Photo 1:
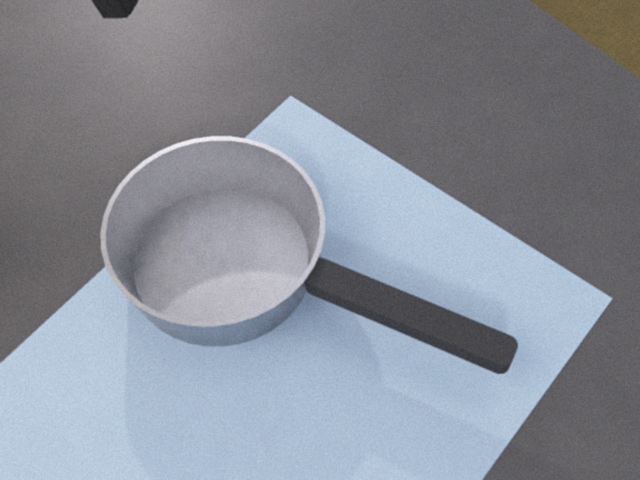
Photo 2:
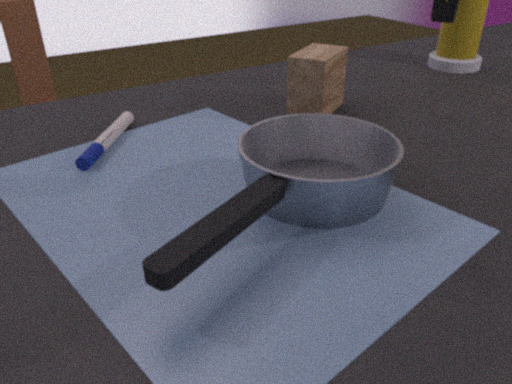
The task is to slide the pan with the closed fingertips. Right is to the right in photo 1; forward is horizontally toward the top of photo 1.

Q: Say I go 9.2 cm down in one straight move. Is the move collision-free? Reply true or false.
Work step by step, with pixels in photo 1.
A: Path of the gripper's tip: (120, 8) to (147, 102)
Height above the table: 15.2 cm to 6.1 cm
Nothing is in the way.
Answer: true
